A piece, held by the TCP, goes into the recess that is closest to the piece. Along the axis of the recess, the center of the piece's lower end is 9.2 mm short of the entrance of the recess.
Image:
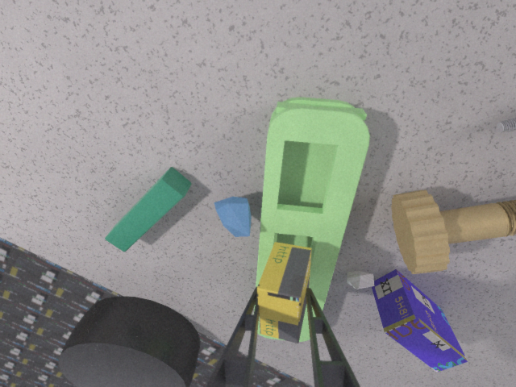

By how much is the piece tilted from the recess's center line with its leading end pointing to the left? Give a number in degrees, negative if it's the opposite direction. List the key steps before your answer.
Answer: Leading end at (292, 267)
30 mm back along its center line: (282, 304)
If it were straight, that would be at (292, 306)
The difference has a component of 10.8 px to the left
At about 1.77 px/mm, that's 10.8 / 1.77 = 6.1 mm
Its back end leans asin(6.1 / 30) = 12° that way, so its leading end points to the right
Answer: -12
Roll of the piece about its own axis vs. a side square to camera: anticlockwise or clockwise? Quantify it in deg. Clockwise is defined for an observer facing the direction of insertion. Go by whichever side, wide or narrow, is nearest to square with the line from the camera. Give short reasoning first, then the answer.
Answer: Across its leading end, its midline runs from (276, 264) to (309, 270)
Square to the camera, that would run from (276, 262) to (308, 272)
So it's rolled about 10° anticlockwise
Answer: 10 degrees anticlockwise
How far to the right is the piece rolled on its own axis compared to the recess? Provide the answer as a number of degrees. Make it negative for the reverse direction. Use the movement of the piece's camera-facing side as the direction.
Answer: -6
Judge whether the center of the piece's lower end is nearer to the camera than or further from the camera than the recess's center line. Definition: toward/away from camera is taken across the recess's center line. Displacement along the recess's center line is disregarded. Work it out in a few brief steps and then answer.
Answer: Leading end at (292, 267), recess at (292, 259)
Gap along the axis ≈ 9.2 mm
Pushed straight in, it lands at (292, 257)
Its miss has a component of 2.4 px nearer to the camera
Scale that way ≈ 1.07 px/mm
Offset = 2.4 / 1.07 = 2.2 mm
Answer: nearer
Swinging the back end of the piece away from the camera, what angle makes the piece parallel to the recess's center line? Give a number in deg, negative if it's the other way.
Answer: +1
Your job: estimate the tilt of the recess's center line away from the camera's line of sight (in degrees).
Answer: 45
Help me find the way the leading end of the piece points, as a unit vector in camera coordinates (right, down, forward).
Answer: [0.29, -0.51, 0.81]
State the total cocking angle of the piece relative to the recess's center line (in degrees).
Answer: 12
